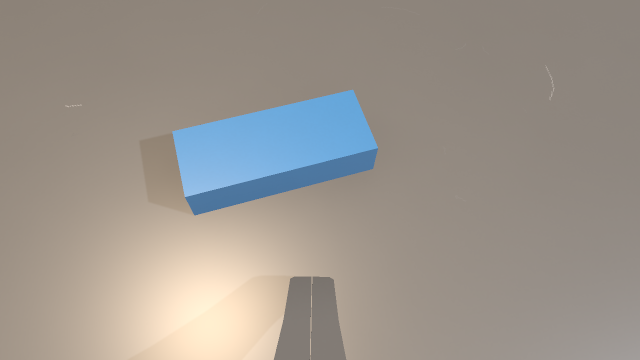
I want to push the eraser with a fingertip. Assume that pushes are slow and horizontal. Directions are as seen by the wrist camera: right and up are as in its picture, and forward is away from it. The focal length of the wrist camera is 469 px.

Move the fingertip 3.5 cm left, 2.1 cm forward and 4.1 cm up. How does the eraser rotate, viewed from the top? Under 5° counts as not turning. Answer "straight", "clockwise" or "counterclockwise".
clockwise
